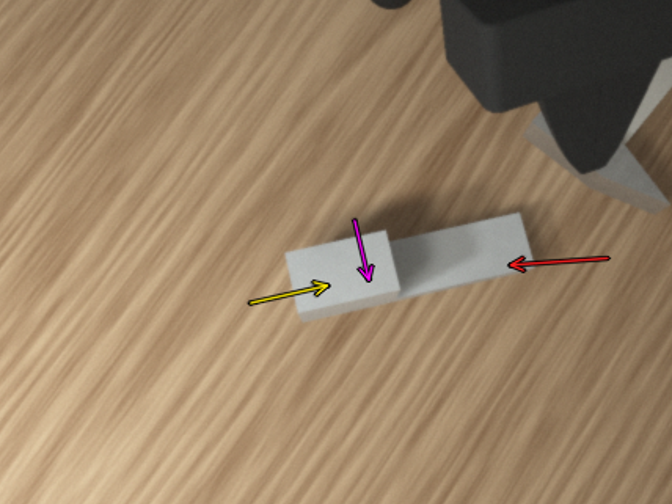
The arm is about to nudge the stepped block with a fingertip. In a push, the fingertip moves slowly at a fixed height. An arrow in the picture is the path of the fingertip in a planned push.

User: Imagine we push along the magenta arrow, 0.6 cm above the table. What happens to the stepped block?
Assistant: It slides, and turns counterclockwise by about 10° (seen from above).
